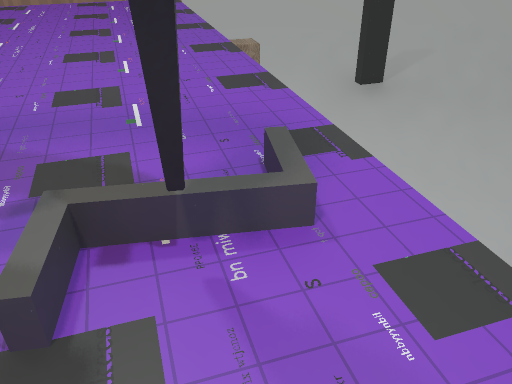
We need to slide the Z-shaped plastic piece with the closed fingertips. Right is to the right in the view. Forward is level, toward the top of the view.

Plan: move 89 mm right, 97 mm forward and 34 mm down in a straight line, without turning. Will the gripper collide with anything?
Yes
